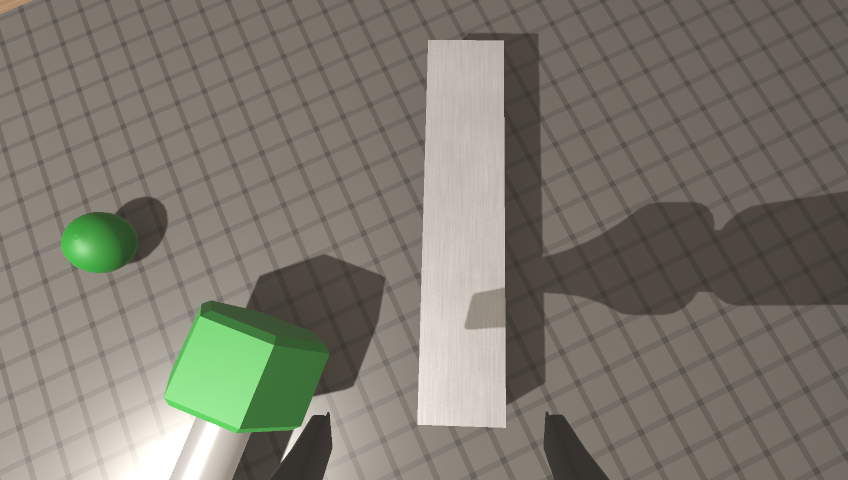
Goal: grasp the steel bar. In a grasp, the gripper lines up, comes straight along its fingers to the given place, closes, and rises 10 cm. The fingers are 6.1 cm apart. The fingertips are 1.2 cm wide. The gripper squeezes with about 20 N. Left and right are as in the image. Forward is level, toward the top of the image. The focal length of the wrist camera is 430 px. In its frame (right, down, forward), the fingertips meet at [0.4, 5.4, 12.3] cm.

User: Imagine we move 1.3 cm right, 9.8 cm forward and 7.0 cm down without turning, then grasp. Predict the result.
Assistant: It swings in the fingers, since they grip too far from its center of mass.

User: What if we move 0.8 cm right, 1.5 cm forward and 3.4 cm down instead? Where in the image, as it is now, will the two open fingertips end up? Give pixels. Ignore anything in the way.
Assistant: [376, 361] and [541, 361]

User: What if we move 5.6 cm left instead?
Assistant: [141, 428] and [349, 428]

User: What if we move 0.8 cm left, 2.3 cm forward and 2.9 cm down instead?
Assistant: [330, 341] and [497, 340]

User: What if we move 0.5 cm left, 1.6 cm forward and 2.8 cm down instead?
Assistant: [338, 361] and [509, 360]
